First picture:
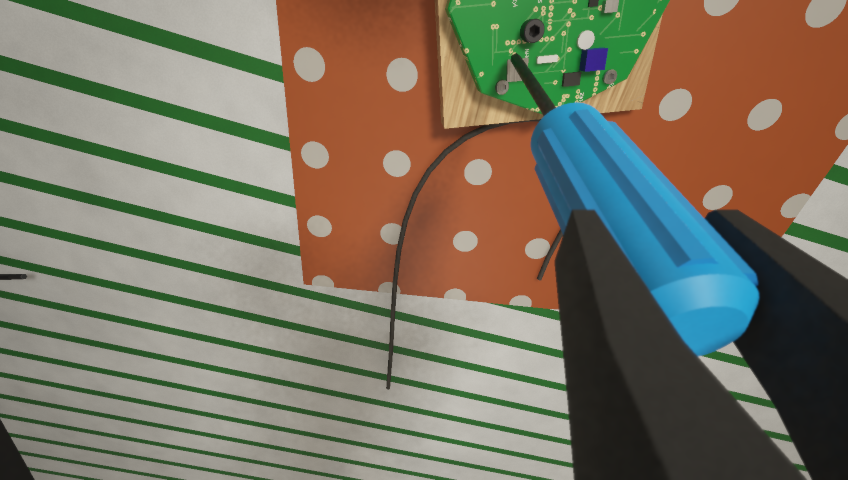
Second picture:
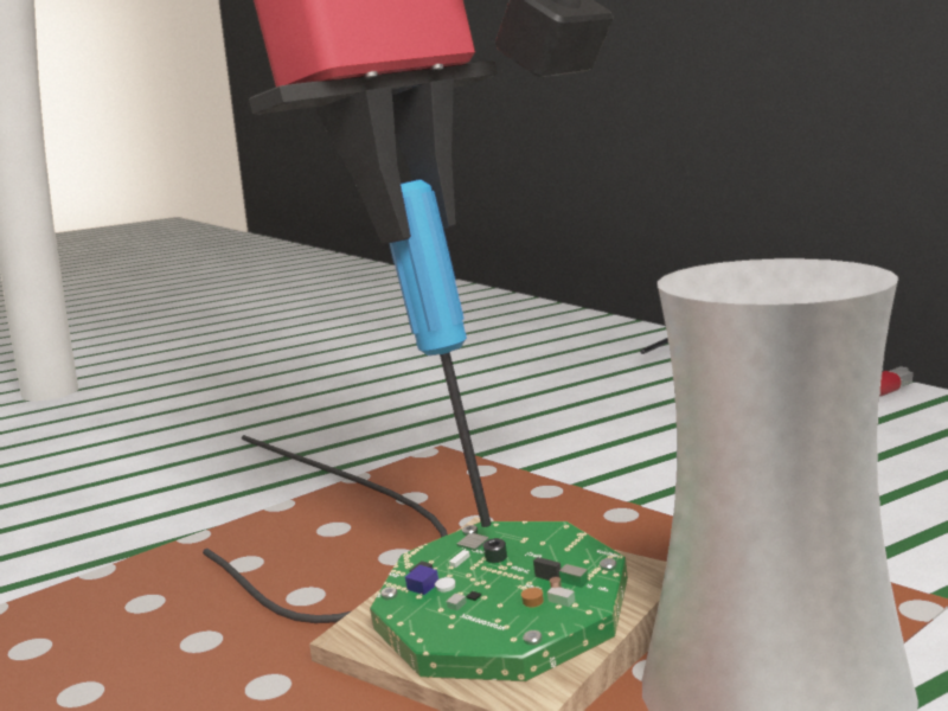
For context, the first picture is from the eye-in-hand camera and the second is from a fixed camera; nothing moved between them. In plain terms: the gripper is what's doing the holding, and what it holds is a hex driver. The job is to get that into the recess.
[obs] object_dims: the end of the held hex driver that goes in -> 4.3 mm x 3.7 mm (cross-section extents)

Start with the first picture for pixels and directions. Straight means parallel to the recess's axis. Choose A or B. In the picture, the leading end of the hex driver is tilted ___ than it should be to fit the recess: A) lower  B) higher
B
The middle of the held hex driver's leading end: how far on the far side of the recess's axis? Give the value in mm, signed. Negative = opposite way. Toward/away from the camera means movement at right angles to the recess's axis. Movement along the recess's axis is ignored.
-6.0
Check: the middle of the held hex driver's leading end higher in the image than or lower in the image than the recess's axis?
Lower
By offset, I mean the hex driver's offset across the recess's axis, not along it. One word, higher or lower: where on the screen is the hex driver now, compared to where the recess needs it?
lower
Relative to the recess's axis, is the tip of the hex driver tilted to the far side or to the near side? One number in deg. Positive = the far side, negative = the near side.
+3
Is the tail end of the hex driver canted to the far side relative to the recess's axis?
No
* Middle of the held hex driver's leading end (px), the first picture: (515, 58)
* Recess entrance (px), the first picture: (534, 31)
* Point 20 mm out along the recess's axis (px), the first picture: (552, 31)
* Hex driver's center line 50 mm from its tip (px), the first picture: (543, 102)
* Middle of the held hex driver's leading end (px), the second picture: (486, 525)
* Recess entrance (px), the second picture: (494, 543)
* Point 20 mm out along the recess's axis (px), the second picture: (487, 497)
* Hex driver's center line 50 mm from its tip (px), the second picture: (457, 406)
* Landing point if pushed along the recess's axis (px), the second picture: (487, 528)
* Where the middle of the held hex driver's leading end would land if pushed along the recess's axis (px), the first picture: (514, 57)
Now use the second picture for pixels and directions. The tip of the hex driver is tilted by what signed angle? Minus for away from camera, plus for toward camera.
+11°
